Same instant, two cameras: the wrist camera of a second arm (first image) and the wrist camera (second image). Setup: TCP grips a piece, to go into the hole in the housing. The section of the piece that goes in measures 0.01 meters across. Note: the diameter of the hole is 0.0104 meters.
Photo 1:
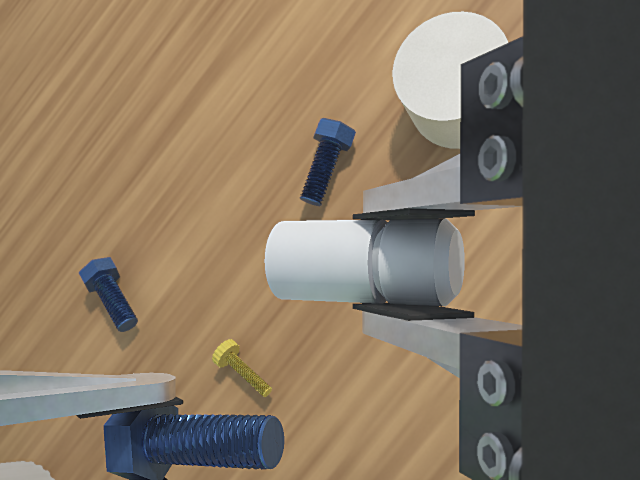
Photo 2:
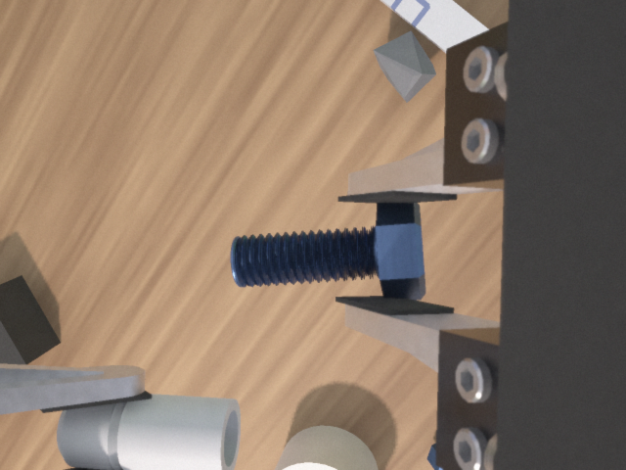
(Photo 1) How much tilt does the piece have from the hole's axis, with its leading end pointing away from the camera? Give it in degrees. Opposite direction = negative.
1
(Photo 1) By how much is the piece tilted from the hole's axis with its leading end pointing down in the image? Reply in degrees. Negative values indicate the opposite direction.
-6
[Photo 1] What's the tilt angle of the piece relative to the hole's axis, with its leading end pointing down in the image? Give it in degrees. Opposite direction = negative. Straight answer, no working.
-6
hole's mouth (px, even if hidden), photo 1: [284, 260]
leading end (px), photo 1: [273, 442]
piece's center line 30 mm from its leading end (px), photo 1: [143, 438]
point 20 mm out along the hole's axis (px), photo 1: [197, 259]
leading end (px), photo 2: [237, 261]
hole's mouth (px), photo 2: [231, 438]
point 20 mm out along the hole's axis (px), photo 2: [335, 445]
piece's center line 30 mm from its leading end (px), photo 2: [398, 250]
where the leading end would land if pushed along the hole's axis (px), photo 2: [232, 261]
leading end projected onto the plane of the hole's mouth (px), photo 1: [278, 443]
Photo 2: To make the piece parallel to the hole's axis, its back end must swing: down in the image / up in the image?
down
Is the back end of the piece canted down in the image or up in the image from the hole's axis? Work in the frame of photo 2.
up
